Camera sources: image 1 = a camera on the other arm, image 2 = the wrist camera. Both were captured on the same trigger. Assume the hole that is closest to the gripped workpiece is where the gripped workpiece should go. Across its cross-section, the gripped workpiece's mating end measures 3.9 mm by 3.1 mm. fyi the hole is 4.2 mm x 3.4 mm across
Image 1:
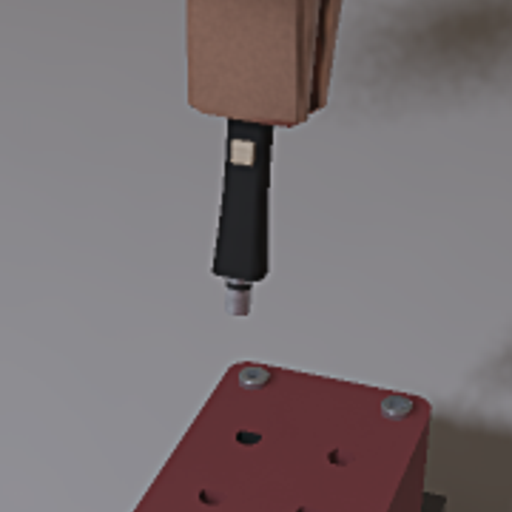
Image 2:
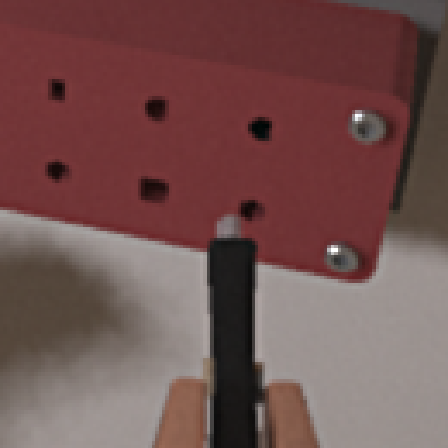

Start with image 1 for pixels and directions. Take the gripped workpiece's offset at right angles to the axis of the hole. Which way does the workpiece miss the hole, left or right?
left
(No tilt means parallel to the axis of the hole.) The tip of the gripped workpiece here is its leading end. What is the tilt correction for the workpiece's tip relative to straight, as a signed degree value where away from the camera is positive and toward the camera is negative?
+11°
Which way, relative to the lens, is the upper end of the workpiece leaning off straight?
Away from the lens
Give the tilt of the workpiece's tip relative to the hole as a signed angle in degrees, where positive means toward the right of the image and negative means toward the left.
-5°
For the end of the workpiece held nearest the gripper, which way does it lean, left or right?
right
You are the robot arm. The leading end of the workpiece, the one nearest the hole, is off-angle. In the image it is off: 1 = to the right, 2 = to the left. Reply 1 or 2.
2
